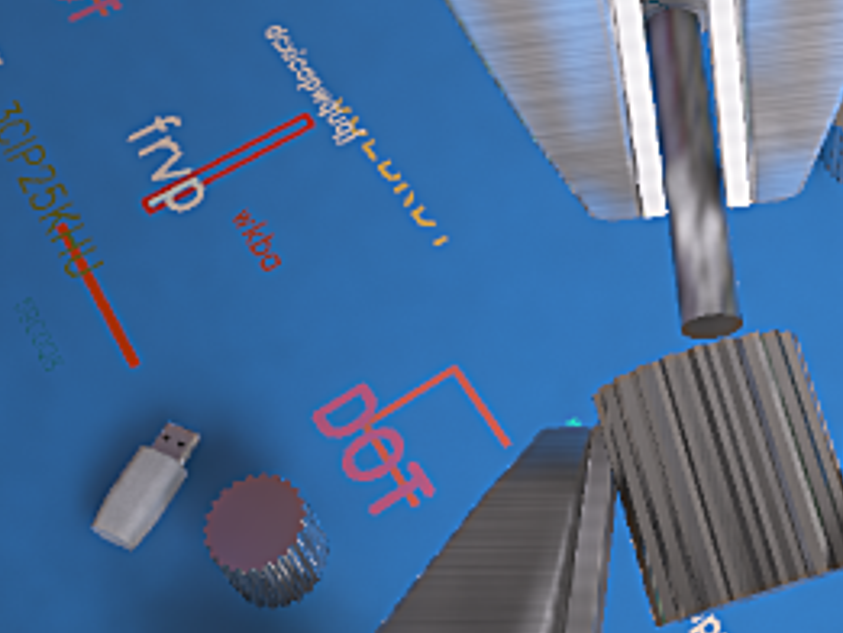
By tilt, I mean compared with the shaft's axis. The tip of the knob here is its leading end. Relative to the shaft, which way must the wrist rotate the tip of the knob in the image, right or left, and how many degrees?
Right, 9.9 degrees
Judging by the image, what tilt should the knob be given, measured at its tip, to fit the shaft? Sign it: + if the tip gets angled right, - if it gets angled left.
9.9°
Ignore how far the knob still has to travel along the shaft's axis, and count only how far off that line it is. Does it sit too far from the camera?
Yes.
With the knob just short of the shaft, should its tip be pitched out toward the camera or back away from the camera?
Back away from the camera
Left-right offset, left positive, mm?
2.0 mm
